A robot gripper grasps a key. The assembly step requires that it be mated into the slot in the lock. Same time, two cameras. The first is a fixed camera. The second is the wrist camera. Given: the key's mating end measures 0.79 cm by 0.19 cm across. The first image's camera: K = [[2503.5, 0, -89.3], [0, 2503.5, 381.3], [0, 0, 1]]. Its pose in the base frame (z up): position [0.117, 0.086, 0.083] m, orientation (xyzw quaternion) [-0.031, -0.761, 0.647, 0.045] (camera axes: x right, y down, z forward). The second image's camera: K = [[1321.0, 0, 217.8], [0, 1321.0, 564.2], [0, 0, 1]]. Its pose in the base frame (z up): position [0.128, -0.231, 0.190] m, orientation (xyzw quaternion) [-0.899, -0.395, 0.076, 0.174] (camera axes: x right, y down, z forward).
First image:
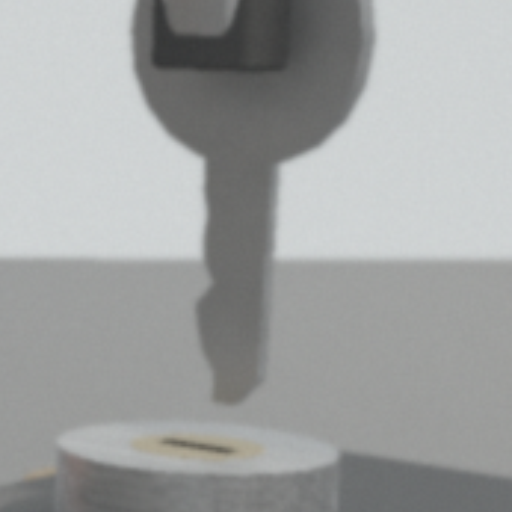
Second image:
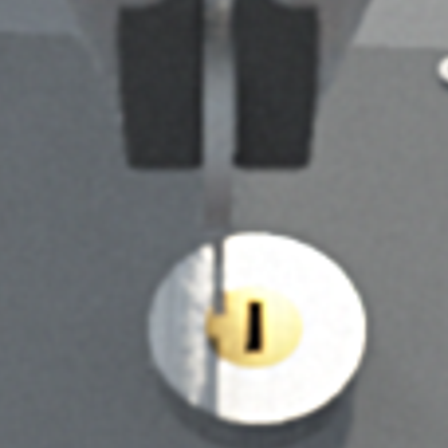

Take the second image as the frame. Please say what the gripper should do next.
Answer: Twist the key 3 degrees clockwise, as seen from its top. Shift the key 5.0 mm right. Then slide it straight in.
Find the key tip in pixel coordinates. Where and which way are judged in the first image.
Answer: (226, 403)
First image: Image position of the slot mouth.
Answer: (197, 446)
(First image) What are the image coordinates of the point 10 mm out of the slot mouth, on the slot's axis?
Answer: (202, 350)
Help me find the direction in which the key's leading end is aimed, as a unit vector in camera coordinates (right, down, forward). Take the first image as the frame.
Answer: [-0.04, 0.98, 0.17]
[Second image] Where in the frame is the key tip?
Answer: (218, 308)
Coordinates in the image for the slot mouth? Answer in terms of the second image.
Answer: (255, 326)
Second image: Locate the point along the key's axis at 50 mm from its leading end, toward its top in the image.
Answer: (218, 17)
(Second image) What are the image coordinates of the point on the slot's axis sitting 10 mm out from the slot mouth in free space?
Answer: (257, 284)
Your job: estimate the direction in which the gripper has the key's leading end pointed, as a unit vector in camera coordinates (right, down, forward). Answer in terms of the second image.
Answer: [0.00, 0.39, 0.92]
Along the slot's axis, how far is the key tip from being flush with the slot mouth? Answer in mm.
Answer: 4.0 mm
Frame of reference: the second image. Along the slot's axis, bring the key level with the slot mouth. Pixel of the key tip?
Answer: (218, 324)
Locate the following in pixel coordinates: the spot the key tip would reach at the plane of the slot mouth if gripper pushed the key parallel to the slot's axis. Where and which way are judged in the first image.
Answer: (224, 440)
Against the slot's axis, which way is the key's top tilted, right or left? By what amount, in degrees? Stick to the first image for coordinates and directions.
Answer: Right, 1 degree
